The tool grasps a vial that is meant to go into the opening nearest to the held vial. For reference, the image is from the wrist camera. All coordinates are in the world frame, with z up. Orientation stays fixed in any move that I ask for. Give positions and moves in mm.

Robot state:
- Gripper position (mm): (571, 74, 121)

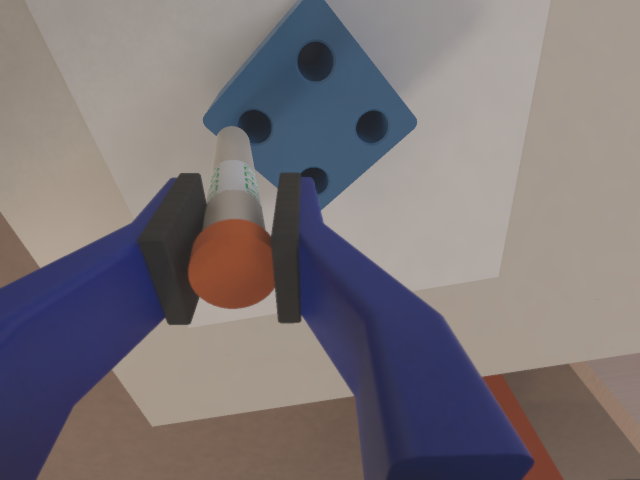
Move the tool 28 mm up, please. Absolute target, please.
(571, 74, 149)
